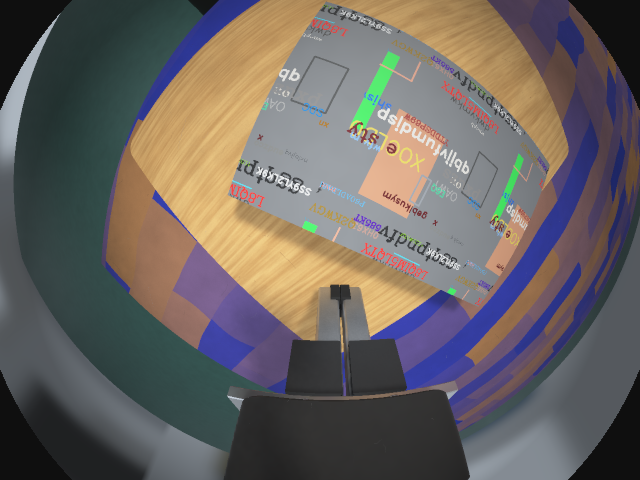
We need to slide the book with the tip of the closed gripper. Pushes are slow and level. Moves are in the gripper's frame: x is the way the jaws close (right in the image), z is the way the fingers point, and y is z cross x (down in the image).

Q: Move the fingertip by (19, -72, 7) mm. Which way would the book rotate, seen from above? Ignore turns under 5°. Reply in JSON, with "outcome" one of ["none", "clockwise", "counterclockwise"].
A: {"outcome": "clockwise"}

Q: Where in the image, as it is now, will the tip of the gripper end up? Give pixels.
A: (374, 190)

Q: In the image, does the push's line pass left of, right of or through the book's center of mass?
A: Left of it
